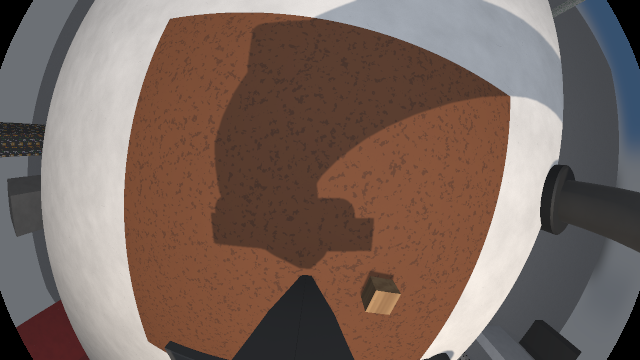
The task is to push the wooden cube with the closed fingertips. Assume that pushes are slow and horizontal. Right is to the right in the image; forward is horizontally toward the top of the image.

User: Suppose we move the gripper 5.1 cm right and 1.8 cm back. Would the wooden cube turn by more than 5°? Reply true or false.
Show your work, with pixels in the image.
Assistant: The push goes from (306, 277) to (371, 294).
In the image, it goes mostly right.
The center of mass is at (379, 295).
The push's line passes through the center of mass.
Pushing right, through the center of mass, slides it with almost no turn.
Answer: false
